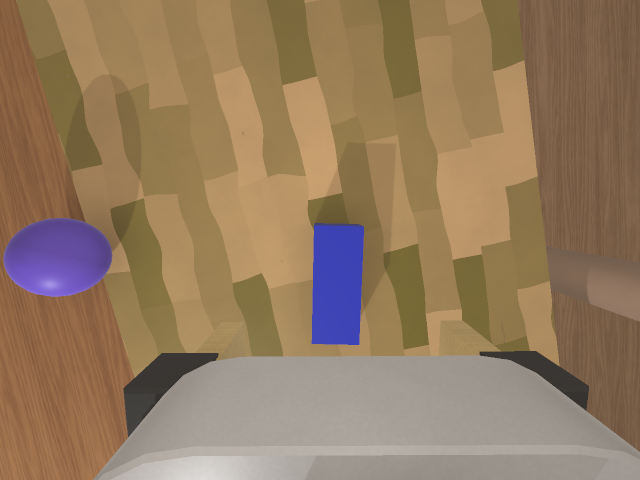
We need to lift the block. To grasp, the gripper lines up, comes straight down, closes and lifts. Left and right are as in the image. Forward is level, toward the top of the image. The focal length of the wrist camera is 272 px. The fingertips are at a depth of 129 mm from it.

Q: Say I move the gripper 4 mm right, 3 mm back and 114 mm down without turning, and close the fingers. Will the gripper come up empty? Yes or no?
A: No
